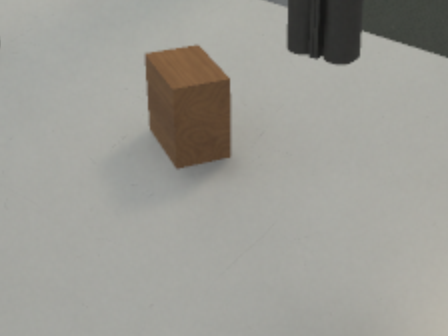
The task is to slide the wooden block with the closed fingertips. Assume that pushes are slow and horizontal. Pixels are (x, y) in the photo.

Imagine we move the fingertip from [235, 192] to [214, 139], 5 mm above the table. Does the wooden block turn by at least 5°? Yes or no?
Yes
